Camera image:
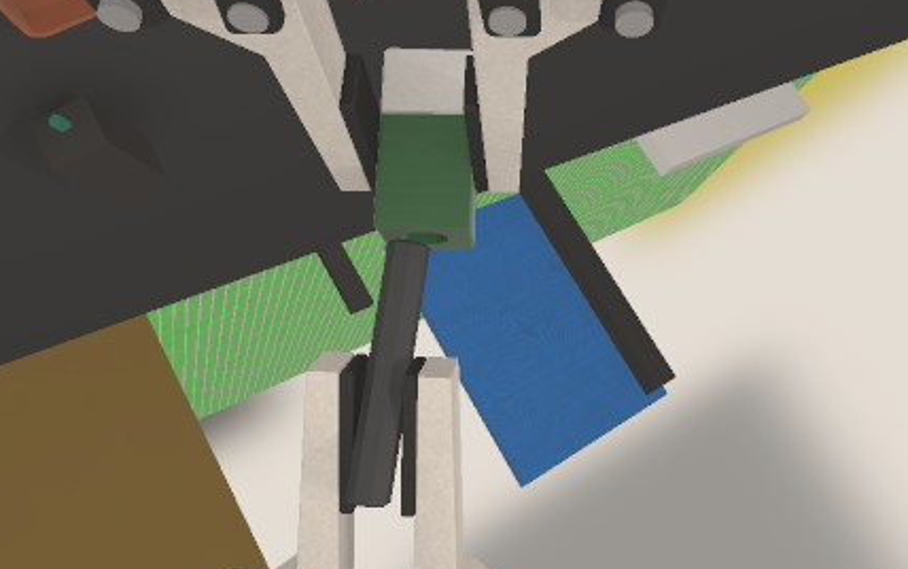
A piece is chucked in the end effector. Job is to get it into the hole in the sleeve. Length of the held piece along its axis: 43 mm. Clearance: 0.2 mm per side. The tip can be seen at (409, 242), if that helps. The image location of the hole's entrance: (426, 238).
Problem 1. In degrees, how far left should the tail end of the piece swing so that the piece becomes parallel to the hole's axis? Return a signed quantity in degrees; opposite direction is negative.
-6
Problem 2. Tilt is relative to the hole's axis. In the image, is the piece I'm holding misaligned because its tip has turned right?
Yes
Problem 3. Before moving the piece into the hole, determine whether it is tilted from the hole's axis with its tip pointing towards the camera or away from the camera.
Towards
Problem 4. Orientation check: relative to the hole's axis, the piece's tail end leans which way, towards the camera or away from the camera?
Away
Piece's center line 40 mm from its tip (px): (370, 484)
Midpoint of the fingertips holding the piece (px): (385, 364)
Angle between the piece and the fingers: 19°
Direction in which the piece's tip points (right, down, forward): [0.13, -0.98, 0.13]
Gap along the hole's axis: 0.9 mm
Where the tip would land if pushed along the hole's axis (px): (410, 237)
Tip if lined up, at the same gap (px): (426, 243)
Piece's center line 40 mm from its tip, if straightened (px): (396, 490)
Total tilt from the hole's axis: 10°
